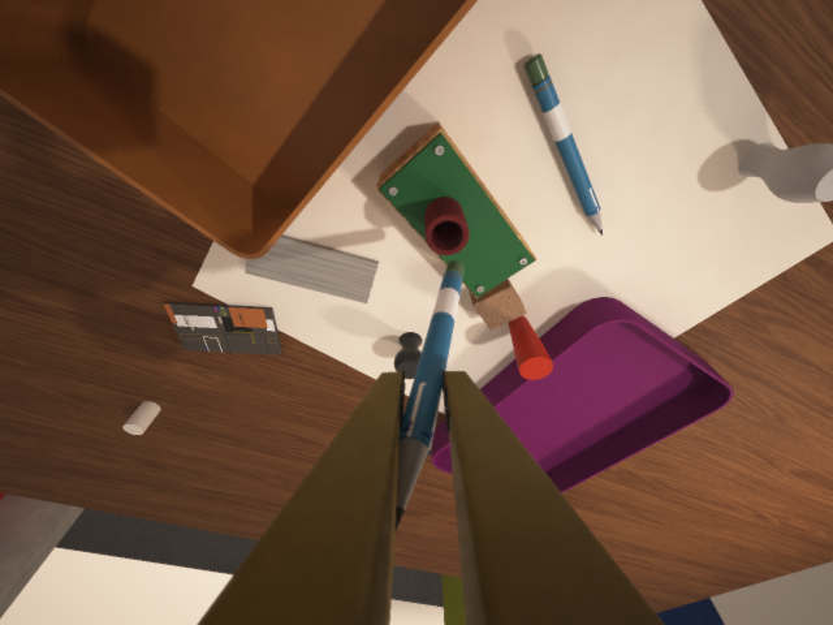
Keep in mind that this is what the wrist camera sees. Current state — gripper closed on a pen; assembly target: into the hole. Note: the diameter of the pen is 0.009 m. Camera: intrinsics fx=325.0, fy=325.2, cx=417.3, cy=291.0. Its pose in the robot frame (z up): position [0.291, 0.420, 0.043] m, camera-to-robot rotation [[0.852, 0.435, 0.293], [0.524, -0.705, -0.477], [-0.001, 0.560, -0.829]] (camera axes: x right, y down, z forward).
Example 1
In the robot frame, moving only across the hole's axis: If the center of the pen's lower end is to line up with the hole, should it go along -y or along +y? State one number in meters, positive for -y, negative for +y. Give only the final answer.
-0.009

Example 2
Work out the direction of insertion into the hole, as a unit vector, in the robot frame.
[0.00, 0.00, -1.00]

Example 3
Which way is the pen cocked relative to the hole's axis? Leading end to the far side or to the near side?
far side

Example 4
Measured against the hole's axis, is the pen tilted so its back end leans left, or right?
left

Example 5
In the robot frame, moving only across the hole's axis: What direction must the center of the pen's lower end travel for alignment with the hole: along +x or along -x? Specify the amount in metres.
-x, 0.010 m

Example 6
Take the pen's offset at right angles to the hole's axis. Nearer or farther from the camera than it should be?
farther

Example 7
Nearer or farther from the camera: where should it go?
nearer

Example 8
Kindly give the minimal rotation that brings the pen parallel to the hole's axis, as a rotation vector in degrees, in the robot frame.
[-6, 10, 0]
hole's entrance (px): (447, 236)
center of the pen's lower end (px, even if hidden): (455, 267)
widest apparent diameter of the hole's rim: 32 px
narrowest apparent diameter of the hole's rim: 29 px
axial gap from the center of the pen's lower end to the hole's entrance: 0.007 m
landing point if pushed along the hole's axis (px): (454, 260)
